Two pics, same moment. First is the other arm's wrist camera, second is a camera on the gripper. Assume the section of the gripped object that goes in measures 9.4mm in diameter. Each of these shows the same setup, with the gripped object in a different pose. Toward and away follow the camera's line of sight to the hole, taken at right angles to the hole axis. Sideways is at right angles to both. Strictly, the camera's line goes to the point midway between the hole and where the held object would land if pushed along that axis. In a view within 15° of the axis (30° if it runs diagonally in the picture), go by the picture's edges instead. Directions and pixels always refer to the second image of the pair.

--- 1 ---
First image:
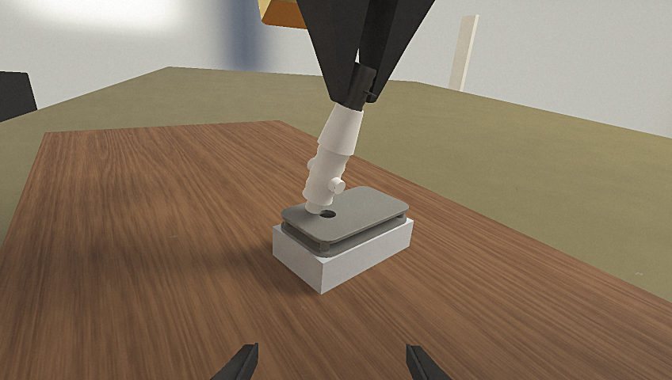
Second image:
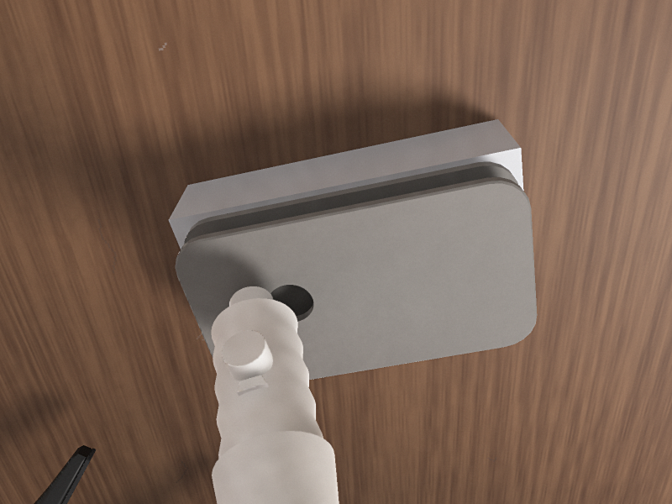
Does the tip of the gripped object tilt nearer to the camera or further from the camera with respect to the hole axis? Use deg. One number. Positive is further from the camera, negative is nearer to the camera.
-7
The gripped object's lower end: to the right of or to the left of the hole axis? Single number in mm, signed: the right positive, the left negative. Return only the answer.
-9
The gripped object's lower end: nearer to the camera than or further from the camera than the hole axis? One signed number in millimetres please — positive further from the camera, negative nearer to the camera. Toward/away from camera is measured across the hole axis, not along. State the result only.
-1
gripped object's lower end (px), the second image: [251, 301]
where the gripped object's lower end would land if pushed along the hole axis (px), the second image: [253, 293]
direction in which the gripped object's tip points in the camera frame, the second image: [-0.21, -0.62, 0.75]

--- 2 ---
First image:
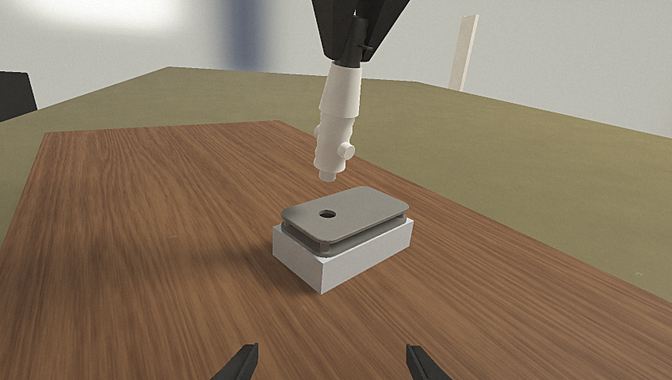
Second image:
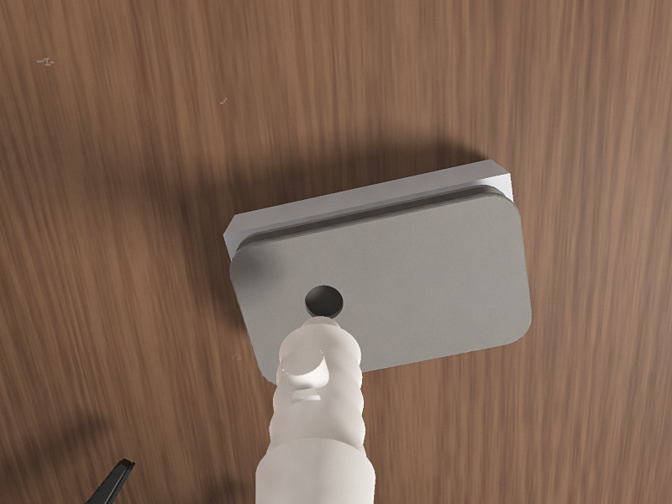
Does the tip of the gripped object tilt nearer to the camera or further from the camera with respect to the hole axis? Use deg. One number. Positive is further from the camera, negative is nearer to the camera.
-10
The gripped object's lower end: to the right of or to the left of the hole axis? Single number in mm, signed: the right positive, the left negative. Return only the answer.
0
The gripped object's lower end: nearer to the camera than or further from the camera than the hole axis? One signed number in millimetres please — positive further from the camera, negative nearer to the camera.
-3
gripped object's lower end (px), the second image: [320, 332]
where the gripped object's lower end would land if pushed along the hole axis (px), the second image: [322, 293]
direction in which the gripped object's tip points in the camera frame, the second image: [0.00, -0.51, 0.86]

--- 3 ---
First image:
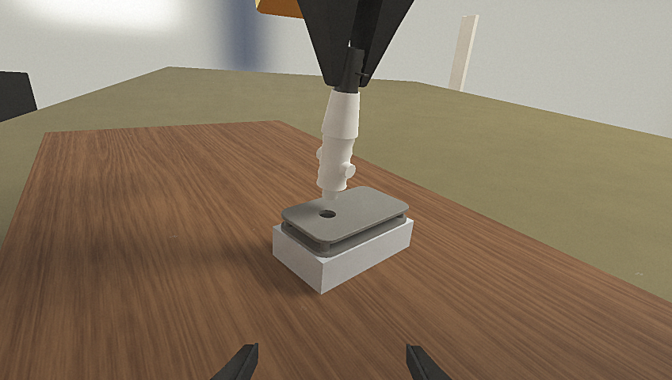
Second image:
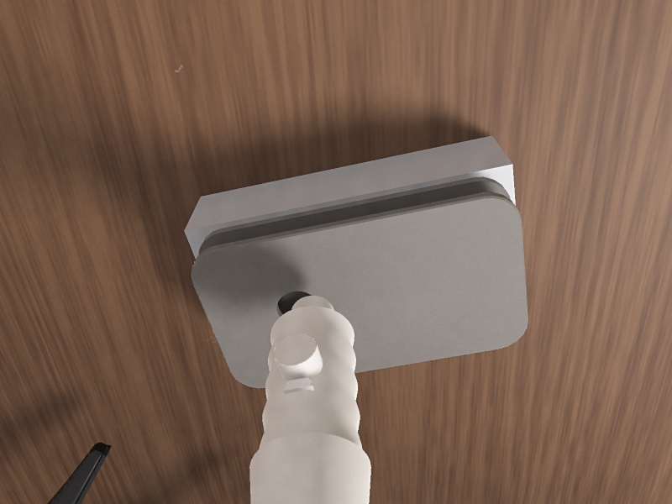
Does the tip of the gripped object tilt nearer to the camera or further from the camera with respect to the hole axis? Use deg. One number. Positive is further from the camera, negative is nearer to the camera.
-5
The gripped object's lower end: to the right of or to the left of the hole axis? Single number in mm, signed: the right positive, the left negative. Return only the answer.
3
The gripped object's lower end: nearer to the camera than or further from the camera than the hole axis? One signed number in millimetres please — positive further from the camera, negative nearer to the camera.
-6
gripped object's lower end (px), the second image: [312, 311]
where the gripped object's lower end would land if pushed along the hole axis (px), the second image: [314, 290]
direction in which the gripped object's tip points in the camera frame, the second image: [-0.02, -0.59, 0.81]

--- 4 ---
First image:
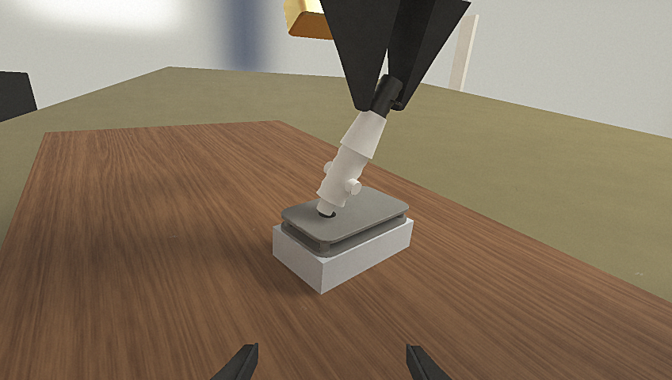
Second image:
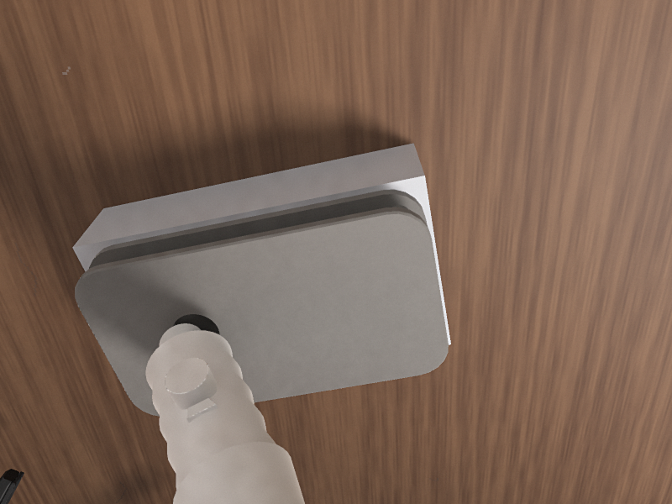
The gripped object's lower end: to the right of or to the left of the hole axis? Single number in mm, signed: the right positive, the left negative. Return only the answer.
-2
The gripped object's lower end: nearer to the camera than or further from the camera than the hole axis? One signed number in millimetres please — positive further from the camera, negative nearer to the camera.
1
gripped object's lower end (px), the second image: [181, 340]
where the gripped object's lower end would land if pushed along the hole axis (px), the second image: [183, 334]
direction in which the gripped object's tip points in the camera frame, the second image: [-0.43, -0.49, 0.76]

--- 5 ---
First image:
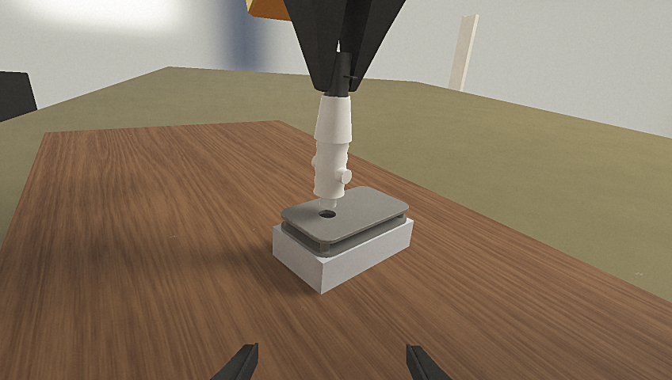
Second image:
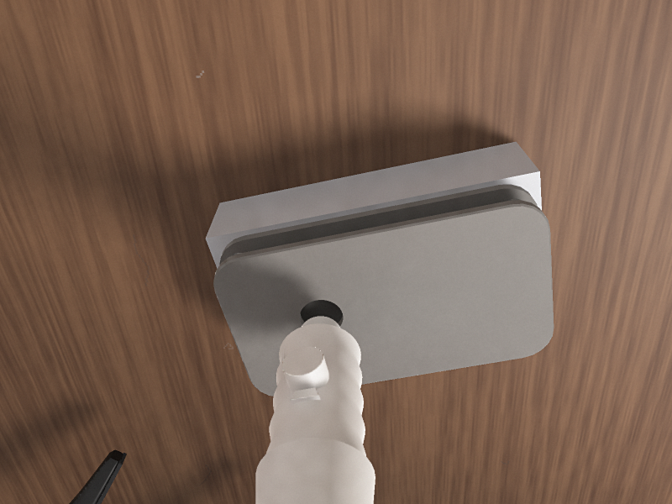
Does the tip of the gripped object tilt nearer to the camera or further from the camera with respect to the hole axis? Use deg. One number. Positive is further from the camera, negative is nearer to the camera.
0
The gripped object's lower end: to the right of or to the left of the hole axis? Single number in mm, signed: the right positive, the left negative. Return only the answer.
0
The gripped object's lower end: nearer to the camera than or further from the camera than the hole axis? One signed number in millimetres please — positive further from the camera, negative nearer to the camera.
0
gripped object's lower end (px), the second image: [320, 332]
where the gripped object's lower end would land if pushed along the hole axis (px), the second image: [321, 317]
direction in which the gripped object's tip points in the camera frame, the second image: [0.00, -0.51, 0.86]
